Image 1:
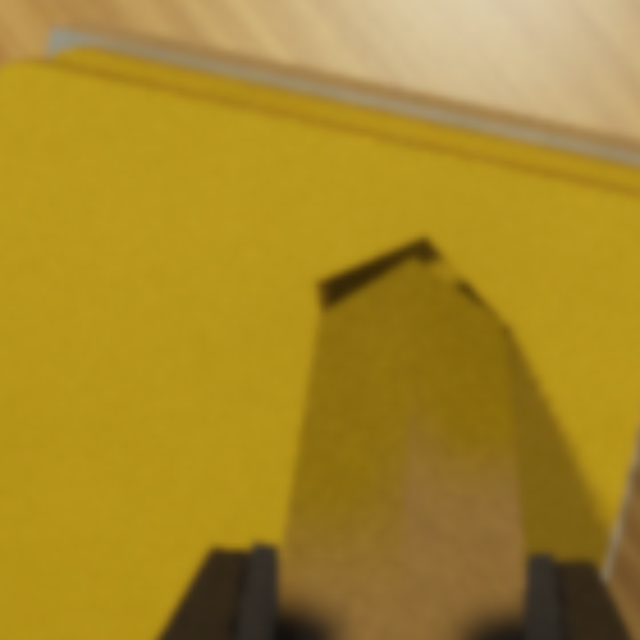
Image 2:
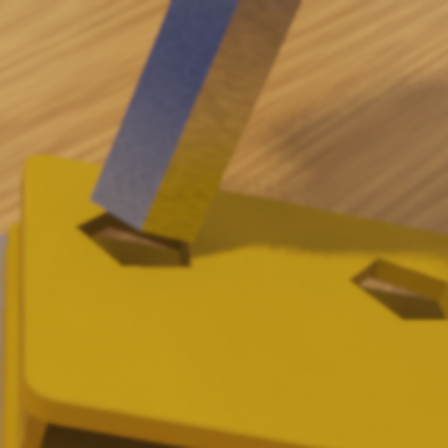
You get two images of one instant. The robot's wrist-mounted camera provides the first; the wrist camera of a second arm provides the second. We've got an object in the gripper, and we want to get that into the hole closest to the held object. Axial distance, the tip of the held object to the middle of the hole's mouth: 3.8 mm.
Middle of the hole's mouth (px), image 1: [406, 335]
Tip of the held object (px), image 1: [410, 345]
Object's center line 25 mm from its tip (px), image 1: [405, 466]
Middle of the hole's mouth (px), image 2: [138, 239]
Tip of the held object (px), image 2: [142, 217]
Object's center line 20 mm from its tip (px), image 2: [187, 112]
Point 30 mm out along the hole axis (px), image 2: [186, 84]
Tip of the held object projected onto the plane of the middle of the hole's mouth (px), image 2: [136, 235]
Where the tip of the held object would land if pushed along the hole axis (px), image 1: [417, 335]
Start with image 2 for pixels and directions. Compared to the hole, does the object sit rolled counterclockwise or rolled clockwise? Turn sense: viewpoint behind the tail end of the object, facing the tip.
Counterclockwise
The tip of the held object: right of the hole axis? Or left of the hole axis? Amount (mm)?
1 mm left
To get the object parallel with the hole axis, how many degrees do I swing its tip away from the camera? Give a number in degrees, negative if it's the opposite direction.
13.8
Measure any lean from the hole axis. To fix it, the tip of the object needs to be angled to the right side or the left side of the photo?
It needs to be angled to the right side.
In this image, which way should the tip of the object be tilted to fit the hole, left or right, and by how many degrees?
Right, 6.1 degrees
